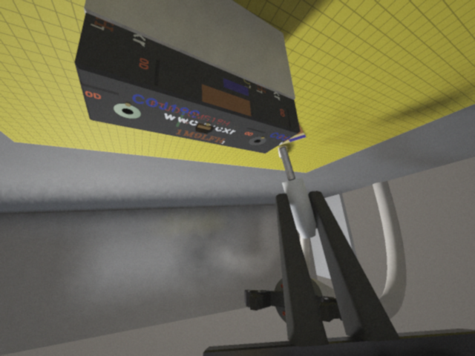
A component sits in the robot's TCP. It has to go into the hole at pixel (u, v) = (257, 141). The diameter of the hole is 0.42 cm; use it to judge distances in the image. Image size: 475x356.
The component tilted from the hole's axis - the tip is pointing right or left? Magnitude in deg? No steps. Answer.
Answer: left, 8 degrees
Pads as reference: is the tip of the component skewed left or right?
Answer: left
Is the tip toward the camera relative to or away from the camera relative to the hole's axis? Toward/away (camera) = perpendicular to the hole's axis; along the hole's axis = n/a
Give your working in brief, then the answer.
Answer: Tip at (282, 147), hole at (257, 141)
Gap along the axis ≈ 8.7 mm
Pushed straight in, it lands at (280, 132)
Its miss has a component of 4.3 px toward the camera
Scale that way ≈ 0.84 px/mm
Offset = 4.3 / 0.84 = 5.1 mm
Final answer: toward
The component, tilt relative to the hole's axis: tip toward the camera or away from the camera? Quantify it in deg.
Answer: toward, 13 degrees
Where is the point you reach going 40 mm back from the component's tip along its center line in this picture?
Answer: (304, 221)
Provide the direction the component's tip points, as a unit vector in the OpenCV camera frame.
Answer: [-0.26, -0.96, 0.09]
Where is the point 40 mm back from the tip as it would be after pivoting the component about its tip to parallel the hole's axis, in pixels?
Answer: (294, 225)
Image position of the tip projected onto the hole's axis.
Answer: (259, 154)
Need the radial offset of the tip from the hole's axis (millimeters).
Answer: 14.0 mm
